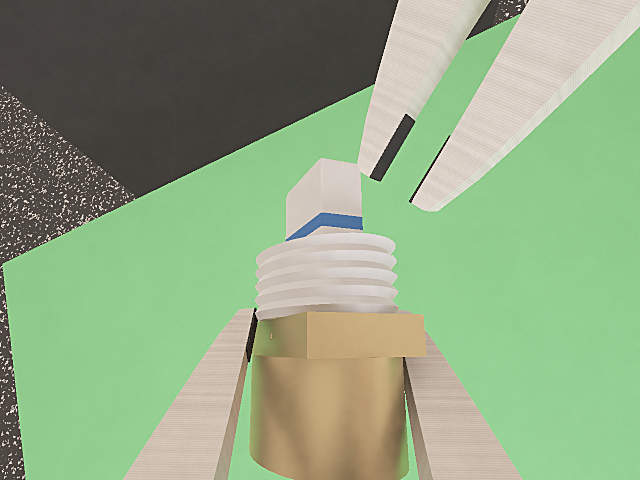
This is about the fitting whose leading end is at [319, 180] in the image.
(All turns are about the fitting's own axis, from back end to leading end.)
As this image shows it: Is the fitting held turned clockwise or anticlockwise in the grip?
clockwise
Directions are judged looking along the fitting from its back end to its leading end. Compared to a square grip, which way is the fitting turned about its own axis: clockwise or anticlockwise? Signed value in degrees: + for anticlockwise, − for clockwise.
-23
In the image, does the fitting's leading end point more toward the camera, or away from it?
away
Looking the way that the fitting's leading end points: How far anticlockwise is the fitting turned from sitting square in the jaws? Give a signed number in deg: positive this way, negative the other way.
-23
